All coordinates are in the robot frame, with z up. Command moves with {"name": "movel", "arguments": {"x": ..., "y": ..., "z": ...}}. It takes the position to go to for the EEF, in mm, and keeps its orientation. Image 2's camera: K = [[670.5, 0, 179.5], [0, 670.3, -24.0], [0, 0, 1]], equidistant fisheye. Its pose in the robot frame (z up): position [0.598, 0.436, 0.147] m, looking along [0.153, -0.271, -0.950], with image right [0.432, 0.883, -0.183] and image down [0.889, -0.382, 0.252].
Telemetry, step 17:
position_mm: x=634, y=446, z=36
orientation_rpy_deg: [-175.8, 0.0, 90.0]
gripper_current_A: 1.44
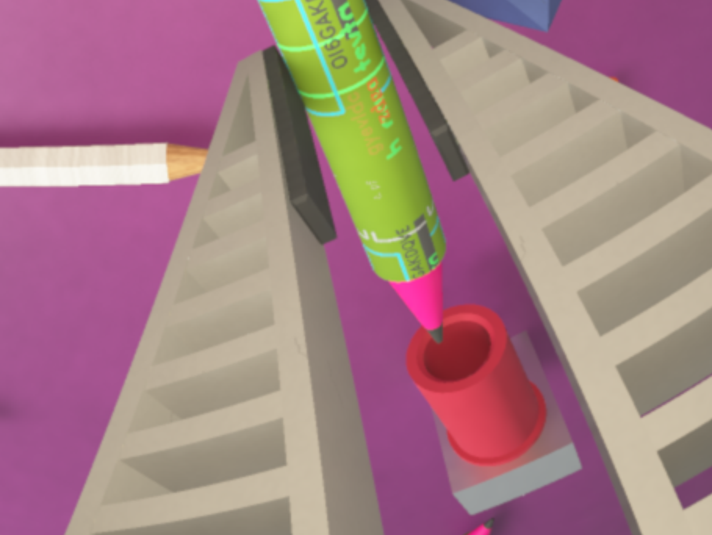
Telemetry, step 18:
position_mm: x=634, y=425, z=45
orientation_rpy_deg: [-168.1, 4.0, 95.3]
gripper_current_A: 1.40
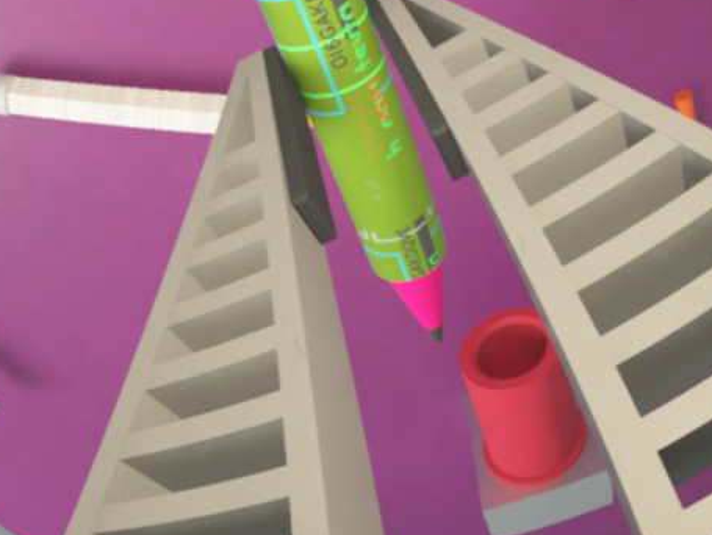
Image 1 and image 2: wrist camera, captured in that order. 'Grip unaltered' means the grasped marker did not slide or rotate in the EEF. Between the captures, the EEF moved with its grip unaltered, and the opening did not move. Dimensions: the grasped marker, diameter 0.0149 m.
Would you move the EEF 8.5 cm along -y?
{"name": "movel", "arguments": {"x": 634, "y": 340, "z": 45}}

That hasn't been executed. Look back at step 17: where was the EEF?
x=634, y=446, z=36

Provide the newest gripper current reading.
1.40 A
